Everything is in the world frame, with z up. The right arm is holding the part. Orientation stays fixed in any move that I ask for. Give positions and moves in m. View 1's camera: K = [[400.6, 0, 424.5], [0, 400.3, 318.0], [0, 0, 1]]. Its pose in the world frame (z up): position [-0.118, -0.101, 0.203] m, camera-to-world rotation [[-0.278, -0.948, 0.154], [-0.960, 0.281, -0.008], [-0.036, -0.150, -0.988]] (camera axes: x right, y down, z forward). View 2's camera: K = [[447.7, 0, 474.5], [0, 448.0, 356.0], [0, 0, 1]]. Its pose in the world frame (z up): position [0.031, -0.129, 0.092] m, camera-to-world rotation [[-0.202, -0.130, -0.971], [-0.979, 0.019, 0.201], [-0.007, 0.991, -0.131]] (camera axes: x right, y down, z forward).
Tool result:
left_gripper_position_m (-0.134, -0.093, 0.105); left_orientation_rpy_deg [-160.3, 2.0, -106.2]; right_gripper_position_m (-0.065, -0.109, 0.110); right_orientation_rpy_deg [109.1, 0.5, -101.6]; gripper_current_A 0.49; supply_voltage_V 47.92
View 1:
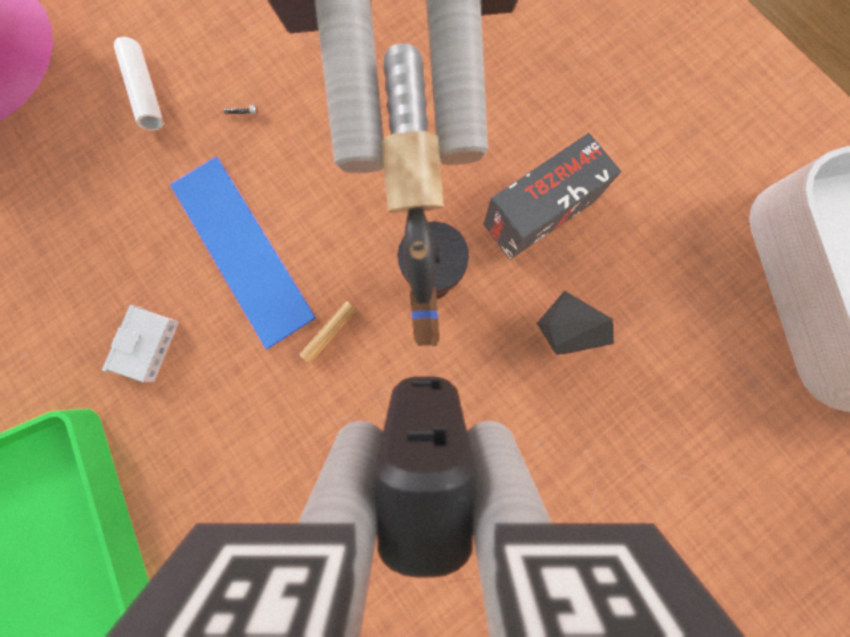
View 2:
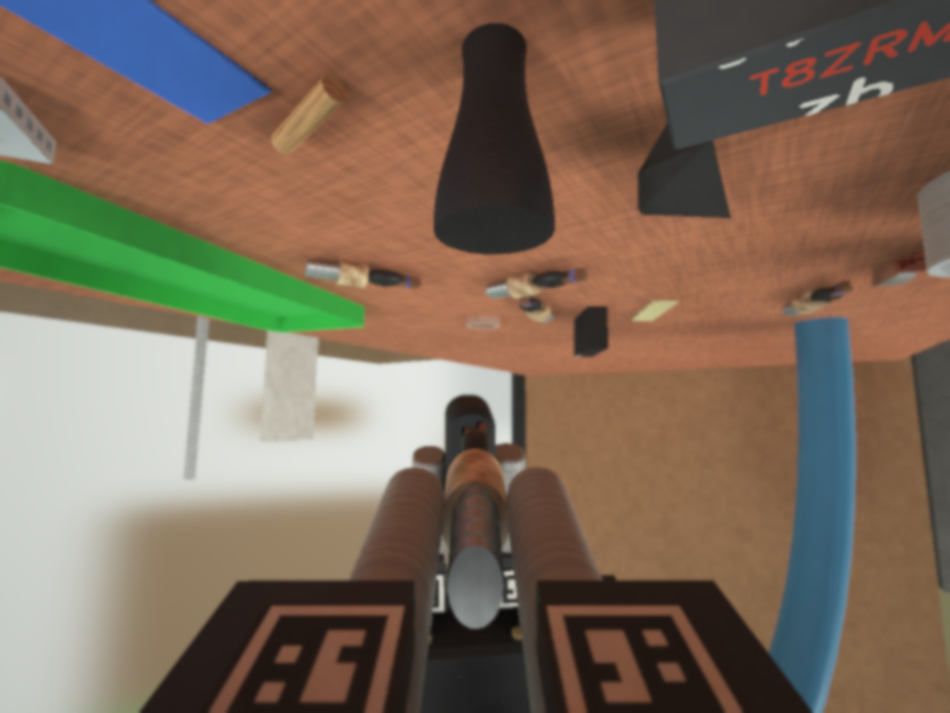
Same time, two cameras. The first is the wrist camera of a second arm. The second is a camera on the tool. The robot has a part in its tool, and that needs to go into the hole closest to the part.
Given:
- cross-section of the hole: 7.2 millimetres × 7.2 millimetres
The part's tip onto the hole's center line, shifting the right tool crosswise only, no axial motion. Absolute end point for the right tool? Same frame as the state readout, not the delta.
(-0.066, -0.109, 0.114)
